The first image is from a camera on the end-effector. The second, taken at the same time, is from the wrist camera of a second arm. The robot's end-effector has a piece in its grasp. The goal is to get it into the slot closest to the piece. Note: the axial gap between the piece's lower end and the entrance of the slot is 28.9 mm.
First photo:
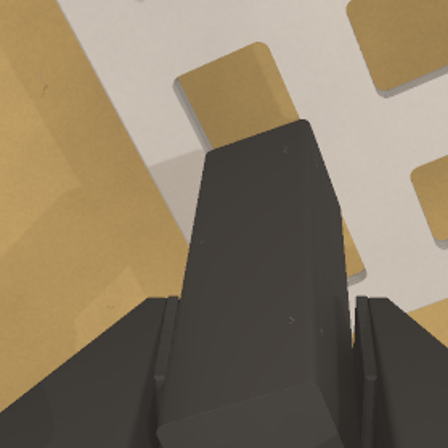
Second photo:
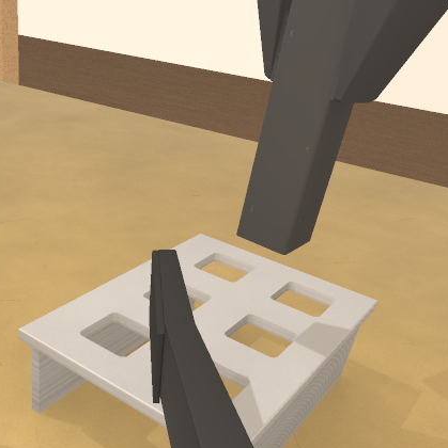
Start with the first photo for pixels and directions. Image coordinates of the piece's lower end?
(274, 184)

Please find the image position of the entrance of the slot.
(238, 107)

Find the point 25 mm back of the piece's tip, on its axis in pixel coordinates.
(270, 271)

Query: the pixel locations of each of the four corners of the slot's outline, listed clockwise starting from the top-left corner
(168, 80), (264, 37), (306, 132), (214, 171)

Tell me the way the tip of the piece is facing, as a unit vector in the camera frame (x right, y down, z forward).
[0.01, -0.58, 0.82]

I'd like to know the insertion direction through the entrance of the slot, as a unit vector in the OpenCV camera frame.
[-0.01, -0.56, 0.83]

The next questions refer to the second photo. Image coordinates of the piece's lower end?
(273, 237)

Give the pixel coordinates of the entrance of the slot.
(261, 334)

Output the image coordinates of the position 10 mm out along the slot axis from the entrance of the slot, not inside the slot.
(269, 306)

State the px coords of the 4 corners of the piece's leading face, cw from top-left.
(234, 234), (263, 221), (311, 240), (284, 255)

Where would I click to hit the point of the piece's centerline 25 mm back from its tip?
(298, 147)

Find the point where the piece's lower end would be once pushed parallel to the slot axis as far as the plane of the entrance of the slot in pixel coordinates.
(251, 324)

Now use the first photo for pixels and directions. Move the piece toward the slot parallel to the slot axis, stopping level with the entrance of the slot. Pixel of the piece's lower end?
(273, 111)

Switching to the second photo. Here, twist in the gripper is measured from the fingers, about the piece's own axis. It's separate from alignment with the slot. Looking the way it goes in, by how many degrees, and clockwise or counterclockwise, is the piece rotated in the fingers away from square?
It's rotated 20° counterclockwise away from square.

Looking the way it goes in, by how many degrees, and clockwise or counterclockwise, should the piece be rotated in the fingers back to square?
It should be rotated 20° clockwise back to square.

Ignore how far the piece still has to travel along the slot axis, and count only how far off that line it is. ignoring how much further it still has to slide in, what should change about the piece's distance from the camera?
make it closer

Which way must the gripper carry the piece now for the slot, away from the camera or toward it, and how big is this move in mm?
Toward the camera, 4.6 mm.

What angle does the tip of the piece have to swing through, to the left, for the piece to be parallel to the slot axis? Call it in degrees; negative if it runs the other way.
-1

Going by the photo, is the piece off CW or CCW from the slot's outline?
It's off 3° CW.

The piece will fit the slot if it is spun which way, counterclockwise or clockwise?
counterclockwise
